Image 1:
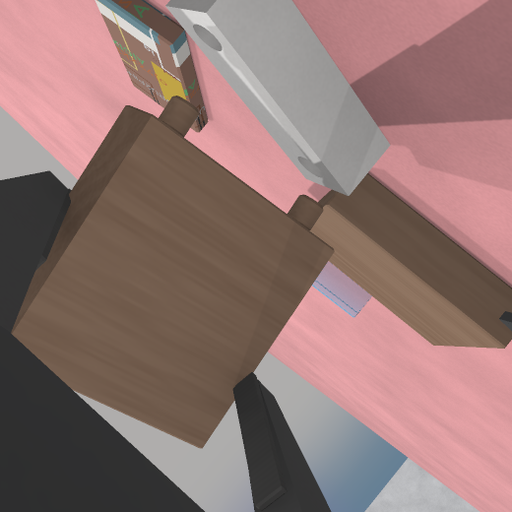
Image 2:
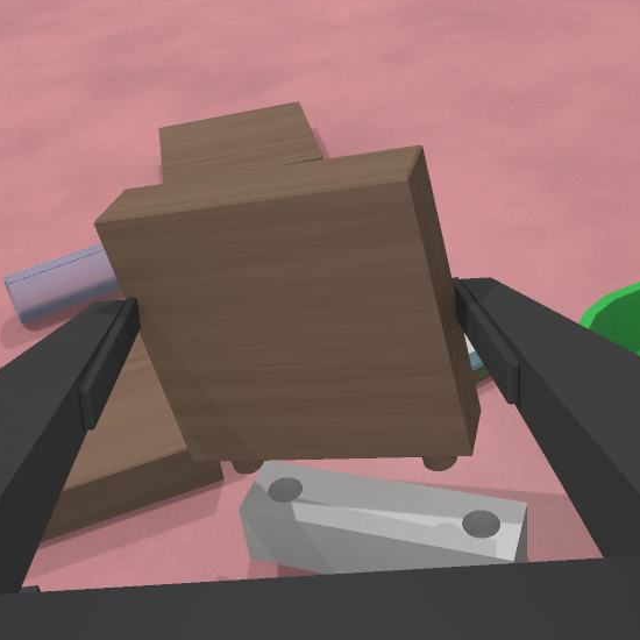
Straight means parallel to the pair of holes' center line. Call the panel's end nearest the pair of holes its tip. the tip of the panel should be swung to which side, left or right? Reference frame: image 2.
left

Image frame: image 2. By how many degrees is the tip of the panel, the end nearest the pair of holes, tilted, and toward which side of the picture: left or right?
8° to the right

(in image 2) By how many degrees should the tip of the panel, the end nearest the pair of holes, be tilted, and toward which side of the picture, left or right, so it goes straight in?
8° to the left

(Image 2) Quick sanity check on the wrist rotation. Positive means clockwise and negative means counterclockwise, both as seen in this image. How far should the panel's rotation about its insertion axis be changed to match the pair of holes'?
5°

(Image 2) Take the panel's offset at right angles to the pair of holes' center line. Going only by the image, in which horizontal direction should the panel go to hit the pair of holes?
Rightward

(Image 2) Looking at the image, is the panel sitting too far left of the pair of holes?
Yes

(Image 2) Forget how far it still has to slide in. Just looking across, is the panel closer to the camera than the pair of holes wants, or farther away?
farther away

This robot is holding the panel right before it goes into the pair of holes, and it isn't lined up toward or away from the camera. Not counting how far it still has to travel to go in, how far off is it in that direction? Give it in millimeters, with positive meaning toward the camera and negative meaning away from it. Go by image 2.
-5 mm

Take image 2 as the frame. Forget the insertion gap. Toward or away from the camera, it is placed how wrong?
Too far away from the camera

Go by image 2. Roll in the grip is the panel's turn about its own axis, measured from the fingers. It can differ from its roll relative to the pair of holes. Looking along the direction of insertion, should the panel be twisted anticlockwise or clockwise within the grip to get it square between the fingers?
anticlockwise

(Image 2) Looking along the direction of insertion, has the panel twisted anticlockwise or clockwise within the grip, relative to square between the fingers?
clockwise

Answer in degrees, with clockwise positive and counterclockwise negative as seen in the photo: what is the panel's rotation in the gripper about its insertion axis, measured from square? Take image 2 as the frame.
+19°

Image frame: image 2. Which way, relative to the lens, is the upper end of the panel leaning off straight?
Away from the lens

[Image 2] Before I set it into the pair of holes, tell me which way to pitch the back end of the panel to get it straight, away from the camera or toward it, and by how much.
Toward the camera by 4°

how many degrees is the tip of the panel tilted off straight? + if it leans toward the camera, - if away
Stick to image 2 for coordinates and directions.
+4°
